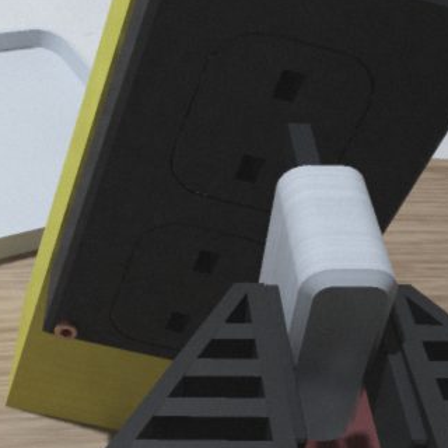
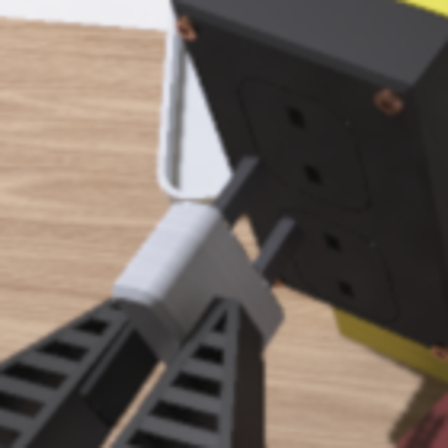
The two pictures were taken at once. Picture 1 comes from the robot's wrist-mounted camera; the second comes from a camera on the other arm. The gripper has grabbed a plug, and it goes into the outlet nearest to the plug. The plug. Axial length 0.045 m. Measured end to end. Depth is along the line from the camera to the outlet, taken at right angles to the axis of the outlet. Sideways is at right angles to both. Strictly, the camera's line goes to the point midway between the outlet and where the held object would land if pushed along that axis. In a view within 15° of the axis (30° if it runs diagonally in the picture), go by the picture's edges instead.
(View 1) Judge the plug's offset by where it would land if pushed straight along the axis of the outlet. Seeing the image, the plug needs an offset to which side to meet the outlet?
The left

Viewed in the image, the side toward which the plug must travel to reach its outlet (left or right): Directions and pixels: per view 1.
Left

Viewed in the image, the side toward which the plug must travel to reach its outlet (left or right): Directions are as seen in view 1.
Left

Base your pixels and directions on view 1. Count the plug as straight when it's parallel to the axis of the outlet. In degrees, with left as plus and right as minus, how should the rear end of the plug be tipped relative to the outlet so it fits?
+3.5°

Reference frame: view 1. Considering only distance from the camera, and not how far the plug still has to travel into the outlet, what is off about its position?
It is too far from the camera

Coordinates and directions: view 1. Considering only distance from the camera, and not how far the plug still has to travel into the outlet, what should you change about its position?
Move it closer to the camera

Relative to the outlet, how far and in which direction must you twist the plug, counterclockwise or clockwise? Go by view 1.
Twist it 13.4° clockwise.

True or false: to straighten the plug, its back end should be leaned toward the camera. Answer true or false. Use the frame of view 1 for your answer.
true

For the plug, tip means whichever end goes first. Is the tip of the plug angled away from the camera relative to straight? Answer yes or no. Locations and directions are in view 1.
no

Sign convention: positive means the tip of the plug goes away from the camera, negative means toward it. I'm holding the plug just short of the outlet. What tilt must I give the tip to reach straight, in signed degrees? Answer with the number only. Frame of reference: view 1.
2.1
